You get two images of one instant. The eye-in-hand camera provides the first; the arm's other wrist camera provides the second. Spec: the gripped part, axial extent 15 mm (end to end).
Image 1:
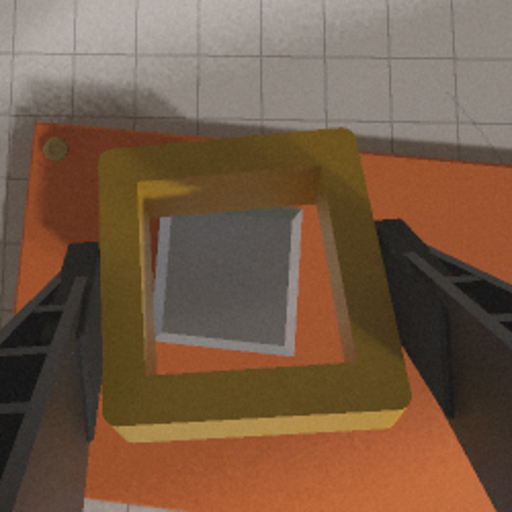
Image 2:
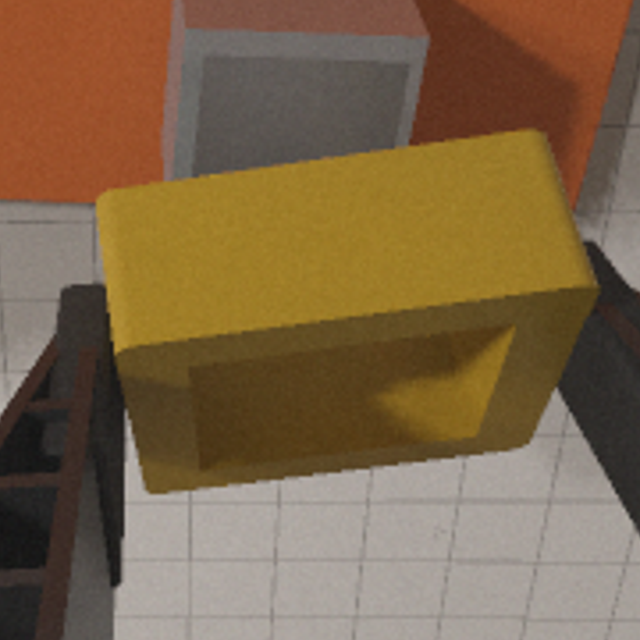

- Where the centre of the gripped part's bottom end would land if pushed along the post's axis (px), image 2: (286, 144)
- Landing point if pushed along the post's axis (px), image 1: (232, 276)
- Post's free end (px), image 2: (294, 144)
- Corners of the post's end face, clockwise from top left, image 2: (203, 55), (411, 62), (379, 228), (187, 220)
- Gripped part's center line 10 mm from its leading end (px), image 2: (332, 354)
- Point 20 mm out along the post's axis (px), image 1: (235, 294)
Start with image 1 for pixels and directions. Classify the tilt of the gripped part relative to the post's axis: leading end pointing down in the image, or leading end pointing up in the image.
Down
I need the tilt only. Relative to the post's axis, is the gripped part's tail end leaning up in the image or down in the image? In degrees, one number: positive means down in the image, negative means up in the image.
-25
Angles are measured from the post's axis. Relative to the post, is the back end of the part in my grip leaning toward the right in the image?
No
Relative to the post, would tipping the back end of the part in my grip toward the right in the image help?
Yes
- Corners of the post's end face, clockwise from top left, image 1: (171, 208), (292, 220), (284, 346), (161, 332)
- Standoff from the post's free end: 20.4 mm
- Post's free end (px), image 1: (227, 276)
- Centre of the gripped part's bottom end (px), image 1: (241, 295)
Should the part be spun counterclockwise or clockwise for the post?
Clockwise
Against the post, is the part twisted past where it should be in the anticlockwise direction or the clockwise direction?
anticlockwise
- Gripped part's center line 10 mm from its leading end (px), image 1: (239, 275)
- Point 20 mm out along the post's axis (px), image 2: (319, 257)
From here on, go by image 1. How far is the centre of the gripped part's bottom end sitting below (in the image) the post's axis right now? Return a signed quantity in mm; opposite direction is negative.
0.1
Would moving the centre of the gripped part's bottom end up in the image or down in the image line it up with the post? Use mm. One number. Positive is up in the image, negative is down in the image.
0.1
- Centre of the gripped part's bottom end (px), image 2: (311, 259)
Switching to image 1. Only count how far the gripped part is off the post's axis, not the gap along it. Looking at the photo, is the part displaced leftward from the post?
No
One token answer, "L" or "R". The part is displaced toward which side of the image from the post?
R
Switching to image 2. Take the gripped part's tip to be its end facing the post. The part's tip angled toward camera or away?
toward
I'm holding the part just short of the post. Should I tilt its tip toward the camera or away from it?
Away from the camera.
